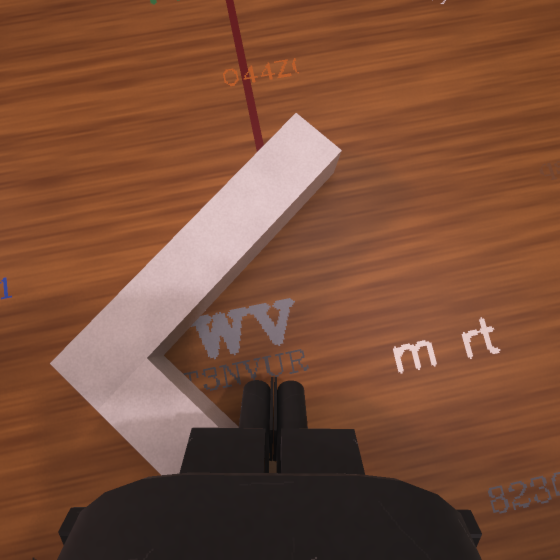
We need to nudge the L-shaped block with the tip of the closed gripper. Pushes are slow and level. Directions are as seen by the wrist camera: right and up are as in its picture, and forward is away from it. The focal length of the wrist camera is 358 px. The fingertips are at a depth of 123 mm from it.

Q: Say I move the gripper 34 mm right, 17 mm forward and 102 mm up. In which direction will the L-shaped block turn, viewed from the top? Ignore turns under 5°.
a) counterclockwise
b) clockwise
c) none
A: c
